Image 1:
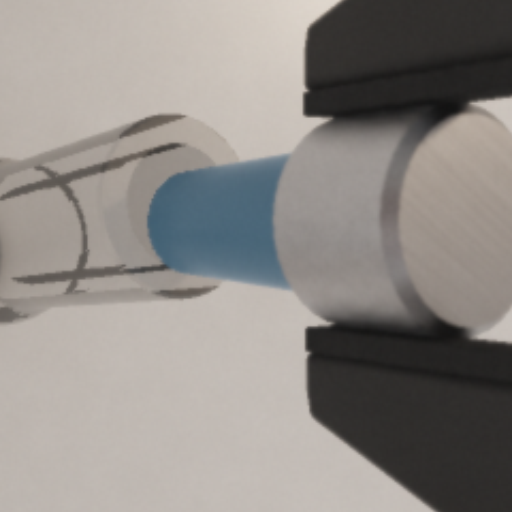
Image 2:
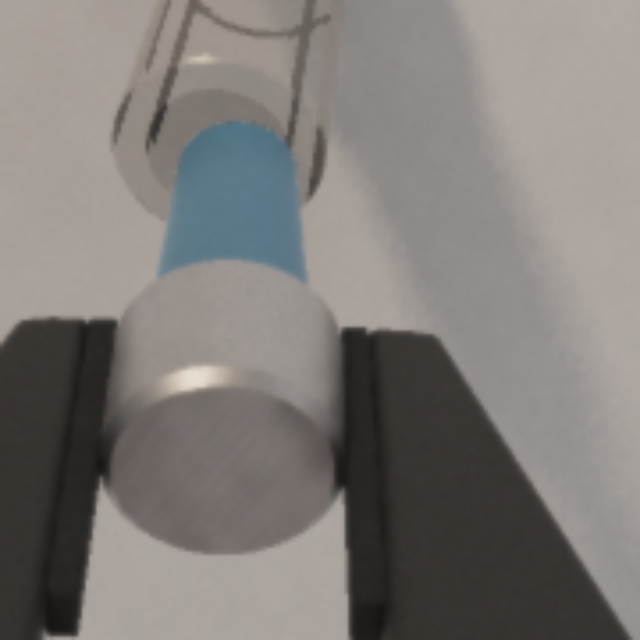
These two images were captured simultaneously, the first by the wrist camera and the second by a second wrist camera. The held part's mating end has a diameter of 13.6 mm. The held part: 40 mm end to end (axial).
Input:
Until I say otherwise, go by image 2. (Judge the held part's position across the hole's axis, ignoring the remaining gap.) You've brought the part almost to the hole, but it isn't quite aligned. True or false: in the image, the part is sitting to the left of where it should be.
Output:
False
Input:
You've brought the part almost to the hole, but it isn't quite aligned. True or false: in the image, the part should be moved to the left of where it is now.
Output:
True
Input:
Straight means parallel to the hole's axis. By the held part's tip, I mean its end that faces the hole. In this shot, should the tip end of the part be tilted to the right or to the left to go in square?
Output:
It should be tilted to the right.
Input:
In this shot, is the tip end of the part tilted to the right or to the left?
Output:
It's tilted to the left.
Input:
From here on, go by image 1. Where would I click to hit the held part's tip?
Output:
(191, 222)
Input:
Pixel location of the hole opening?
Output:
(181, 205)
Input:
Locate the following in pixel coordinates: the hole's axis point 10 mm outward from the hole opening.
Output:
(233, 194)
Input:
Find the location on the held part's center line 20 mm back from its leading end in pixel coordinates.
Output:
(309, 221)
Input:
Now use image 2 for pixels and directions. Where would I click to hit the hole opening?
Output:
(218, 151)
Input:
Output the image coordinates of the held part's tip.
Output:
(237, 171)
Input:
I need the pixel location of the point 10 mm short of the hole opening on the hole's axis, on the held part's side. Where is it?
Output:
(204, 211)
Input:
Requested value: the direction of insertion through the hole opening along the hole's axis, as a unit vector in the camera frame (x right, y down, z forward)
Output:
[0.07, -0.42, 0.90]
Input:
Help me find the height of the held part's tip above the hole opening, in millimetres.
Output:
2.4
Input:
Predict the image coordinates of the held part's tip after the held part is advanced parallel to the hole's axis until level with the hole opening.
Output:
(240, 157)
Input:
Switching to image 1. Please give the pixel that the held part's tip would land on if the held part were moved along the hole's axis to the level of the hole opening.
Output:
(179, 224)
